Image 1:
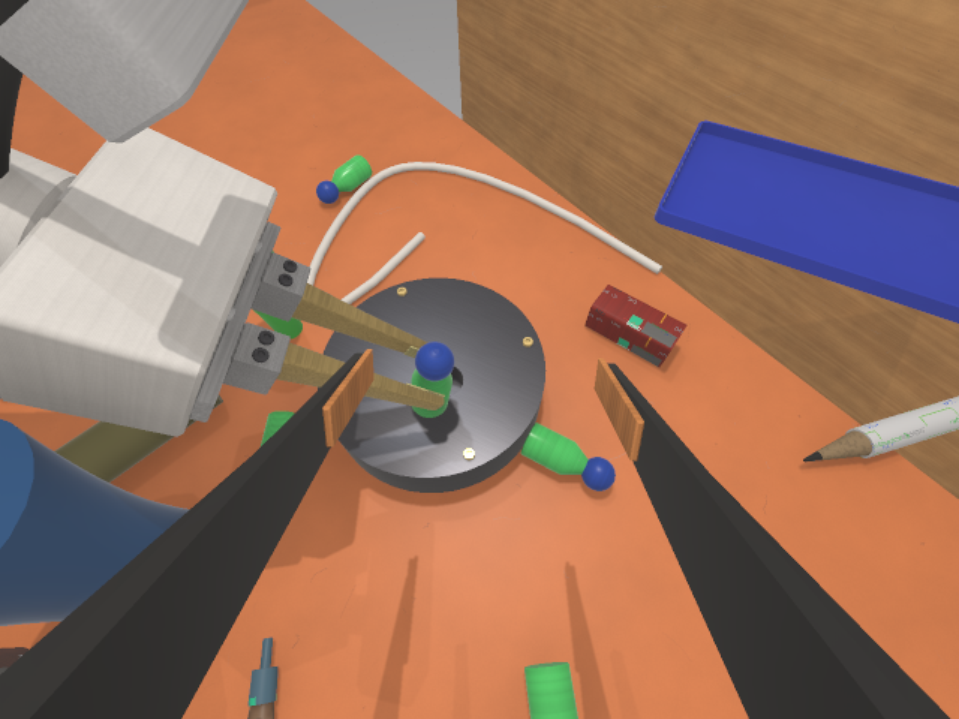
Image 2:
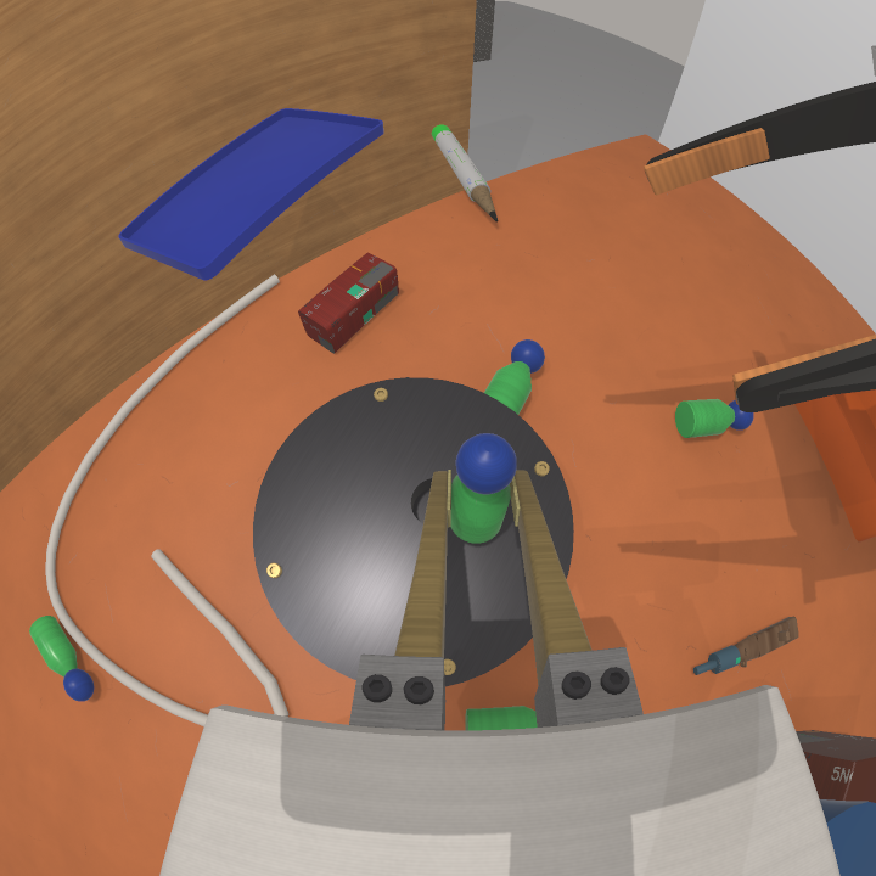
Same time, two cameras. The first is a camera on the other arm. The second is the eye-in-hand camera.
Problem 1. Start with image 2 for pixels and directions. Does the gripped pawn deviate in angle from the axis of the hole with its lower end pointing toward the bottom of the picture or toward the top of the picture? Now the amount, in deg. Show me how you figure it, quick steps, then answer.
Lower end at (475, 518)
50 mm back along its center line: (488, 452)
If it were straight, that would be at (491, 479)
The difference has a component of 27.2 px toward the top of the picture
At about 3.27 px/mm, that's 27.2 / 3.27 = 8.3 mm
Its tail end leans asin(8.3 / 50) = 10° that way, so its lower end points toward the bottom of the picture
=> 10° down

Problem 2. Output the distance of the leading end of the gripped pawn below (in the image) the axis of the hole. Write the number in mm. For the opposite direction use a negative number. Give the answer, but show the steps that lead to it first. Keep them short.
Lower end at (475, 518), hole at (436, 502)
Gap along the axis ≈ 4.7 mm
Pushed straight in, it lands at (474, 521)
Its miss has a component of 19.3 px toward the bottom of the picture
Scale that way ≈ 2.39 px/mm
Offset = 19.3 / 2.39 = 8.1 mm
=> +8.1
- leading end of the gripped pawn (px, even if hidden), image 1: (429, 400)
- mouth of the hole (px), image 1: (445, 380)
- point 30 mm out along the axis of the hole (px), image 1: (440, 353)
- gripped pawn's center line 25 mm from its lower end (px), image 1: (432, 379)
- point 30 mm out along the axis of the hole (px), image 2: (437, 479)
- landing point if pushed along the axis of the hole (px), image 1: (430, 404)
